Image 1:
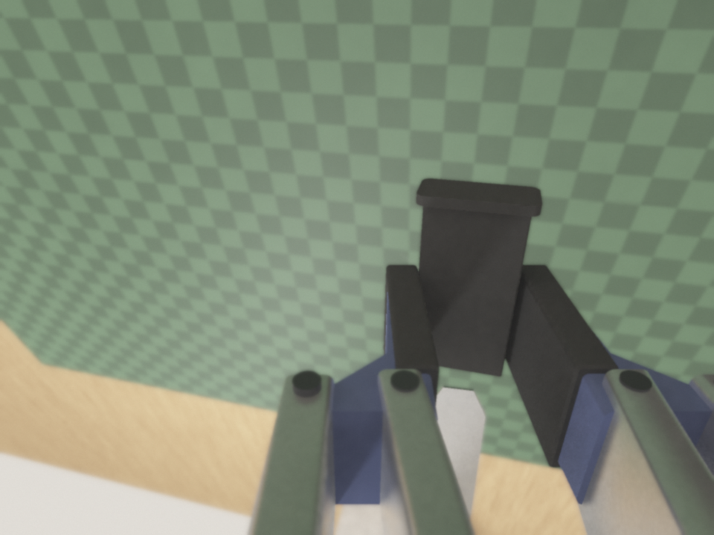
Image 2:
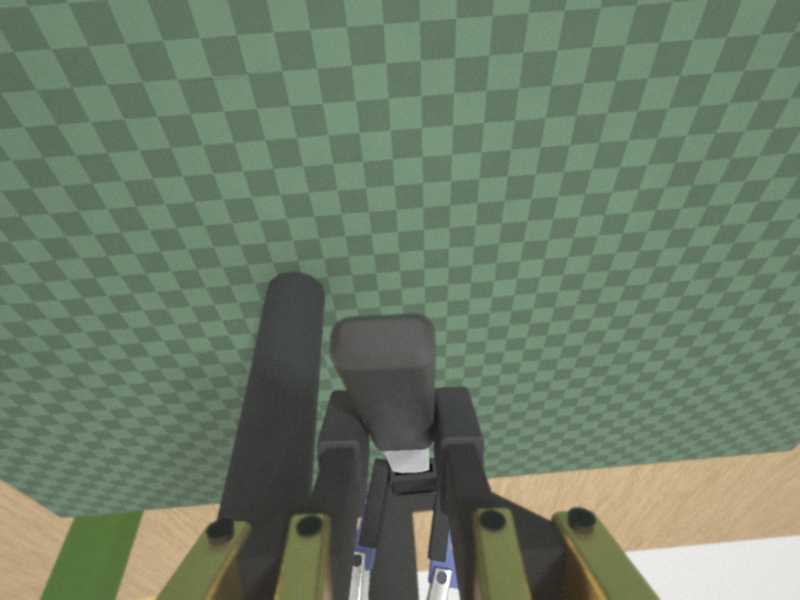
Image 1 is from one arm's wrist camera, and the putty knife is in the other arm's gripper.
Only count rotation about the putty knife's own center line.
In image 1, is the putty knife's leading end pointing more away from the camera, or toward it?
Toward

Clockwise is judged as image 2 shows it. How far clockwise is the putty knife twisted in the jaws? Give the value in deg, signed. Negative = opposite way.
0
